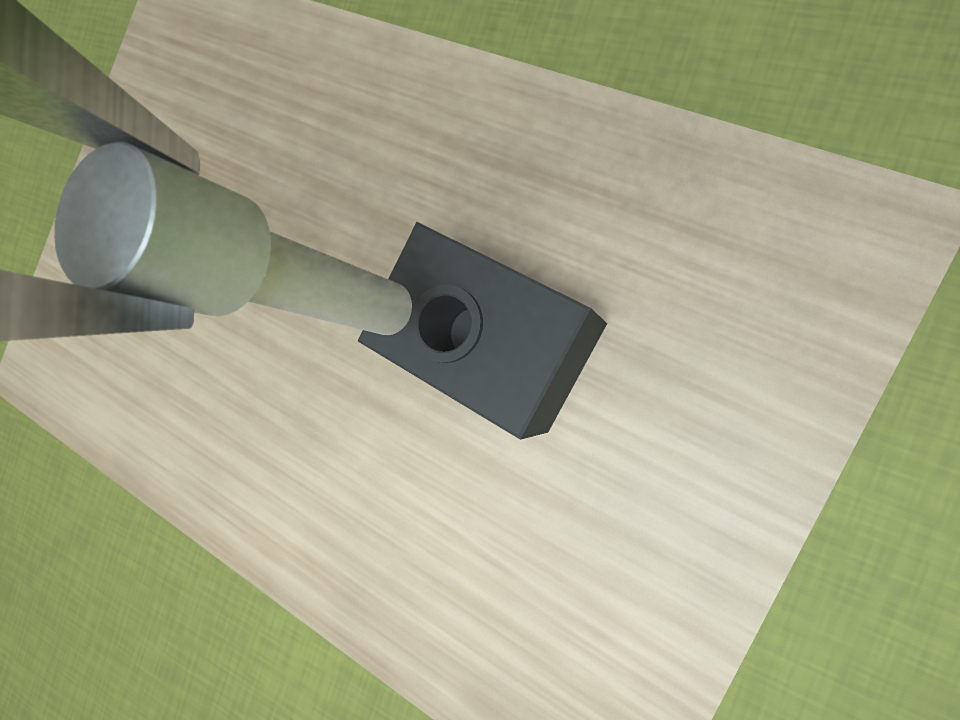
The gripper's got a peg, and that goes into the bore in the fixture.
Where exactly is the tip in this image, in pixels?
[388, 308]
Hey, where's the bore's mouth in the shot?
[443, 323]
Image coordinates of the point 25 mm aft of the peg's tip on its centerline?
[341, 293]
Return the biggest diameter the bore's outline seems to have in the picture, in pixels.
57
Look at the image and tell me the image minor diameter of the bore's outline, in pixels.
52
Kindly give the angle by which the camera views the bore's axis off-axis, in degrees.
24
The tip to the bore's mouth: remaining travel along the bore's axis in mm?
35.0 mm
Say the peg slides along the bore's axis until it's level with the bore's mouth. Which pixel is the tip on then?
[431, 321]
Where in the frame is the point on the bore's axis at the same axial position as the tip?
[401, 310]
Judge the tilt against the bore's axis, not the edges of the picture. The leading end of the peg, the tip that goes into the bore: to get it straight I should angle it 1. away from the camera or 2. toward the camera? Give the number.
1
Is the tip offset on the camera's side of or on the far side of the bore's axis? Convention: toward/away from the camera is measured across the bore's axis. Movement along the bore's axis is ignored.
Far side
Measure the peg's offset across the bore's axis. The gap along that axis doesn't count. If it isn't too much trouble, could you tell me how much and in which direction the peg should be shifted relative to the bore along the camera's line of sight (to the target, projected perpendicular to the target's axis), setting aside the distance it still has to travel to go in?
4.9 mm toward the camera
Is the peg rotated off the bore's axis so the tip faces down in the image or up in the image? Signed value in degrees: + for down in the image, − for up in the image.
1
